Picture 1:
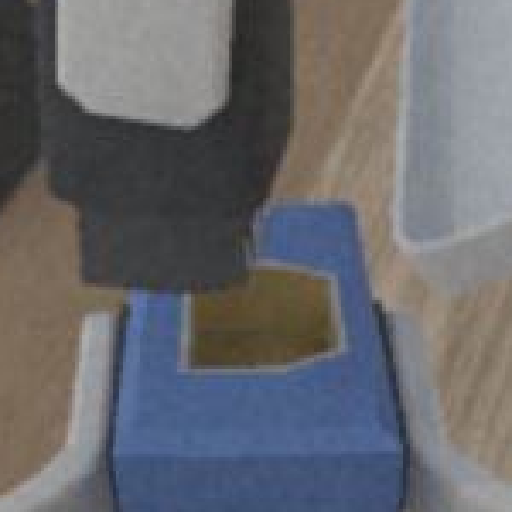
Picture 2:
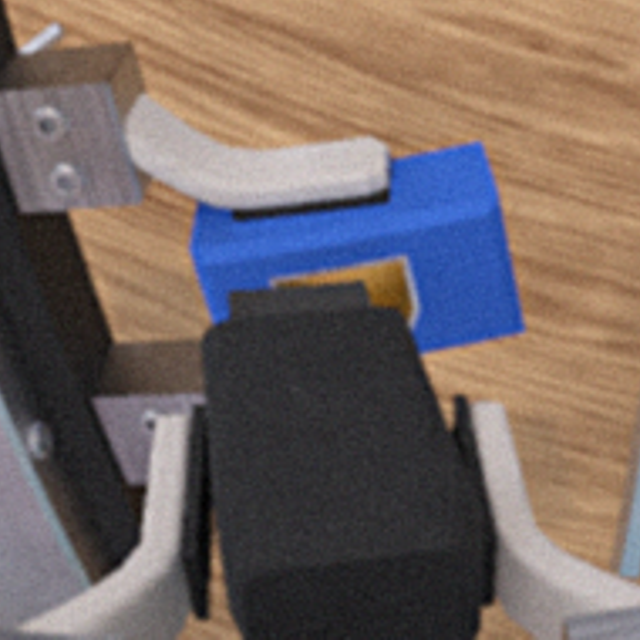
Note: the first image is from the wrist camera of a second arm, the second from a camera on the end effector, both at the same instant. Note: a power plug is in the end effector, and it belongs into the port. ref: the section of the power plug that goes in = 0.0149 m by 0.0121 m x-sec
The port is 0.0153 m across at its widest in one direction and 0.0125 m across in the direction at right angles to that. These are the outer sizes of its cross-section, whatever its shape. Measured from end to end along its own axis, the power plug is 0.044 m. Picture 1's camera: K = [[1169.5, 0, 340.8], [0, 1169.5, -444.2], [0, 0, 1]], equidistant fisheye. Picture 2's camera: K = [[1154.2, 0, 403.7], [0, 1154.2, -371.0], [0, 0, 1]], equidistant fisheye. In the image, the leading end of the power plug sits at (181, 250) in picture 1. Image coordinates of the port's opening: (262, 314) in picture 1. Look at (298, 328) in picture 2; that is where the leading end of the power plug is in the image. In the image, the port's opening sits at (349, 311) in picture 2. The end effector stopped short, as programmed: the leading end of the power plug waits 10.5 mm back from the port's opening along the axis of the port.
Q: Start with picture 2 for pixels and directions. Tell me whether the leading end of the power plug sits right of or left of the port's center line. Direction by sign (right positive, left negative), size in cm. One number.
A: -0.59
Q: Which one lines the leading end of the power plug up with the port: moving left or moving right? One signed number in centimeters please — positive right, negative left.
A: 0.59
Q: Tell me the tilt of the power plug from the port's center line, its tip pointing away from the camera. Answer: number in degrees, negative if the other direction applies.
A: 1
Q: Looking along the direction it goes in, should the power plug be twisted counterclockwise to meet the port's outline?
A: Yes.
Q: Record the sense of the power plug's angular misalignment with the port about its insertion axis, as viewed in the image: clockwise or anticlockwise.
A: clockwise
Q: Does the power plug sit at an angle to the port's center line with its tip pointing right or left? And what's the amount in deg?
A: Left, 7°
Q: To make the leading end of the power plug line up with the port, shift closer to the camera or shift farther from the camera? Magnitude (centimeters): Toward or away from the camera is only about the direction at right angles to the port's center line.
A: Farther, 0.52 cm
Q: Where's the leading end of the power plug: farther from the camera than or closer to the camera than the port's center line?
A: Closer
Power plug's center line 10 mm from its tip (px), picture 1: (177, 140)
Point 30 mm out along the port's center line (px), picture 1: (254, 12)
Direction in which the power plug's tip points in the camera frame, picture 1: [0.00, 0.99, -0.10]
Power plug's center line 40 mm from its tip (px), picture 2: (357, 579)
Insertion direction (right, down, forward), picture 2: [-0.08, -0.02, 1.00]
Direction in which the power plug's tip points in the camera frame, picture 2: [-0.19, 0.00, 0.98]
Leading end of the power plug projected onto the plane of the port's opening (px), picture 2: (298, 278)
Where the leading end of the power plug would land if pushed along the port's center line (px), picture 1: (188, 348)
